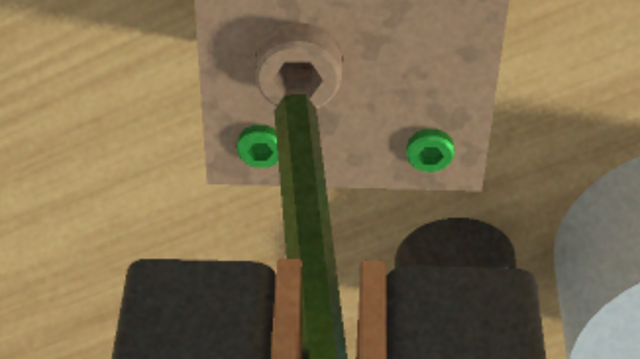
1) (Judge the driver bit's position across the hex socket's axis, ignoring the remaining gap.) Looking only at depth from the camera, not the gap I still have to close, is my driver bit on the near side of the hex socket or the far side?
It's on the near side.
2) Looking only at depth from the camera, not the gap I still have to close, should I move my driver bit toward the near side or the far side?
Toward the far side.
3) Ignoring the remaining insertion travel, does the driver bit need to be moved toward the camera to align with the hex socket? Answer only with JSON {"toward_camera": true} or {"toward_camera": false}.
{"toward_camera": false}
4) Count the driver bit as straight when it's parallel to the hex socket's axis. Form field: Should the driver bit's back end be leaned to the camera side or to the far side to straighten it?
The back end should be leaned 3° to the far side.
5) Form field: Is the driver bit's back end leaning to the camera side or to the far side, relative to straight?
The back end leans 3° to the camera side.
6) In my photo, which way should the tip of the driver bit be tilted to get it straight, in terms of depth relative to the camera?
Toward the camera
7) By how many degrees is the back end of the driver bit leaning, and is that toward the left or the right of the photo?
6°, toward the right.
